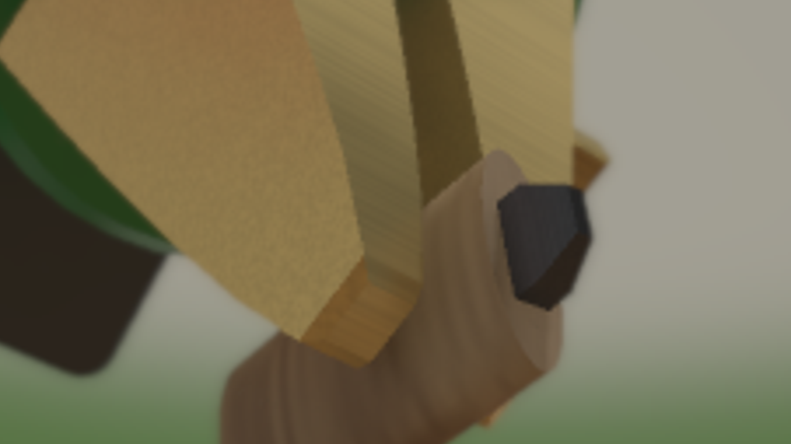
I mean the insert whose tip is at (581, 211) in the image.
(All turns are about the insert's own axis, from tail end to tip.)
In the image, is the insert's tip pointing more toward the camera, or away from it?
Toward

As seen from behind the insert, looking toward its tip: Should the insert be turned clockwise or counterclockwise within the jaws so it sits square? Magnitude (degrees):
Counterclockwise, 9°
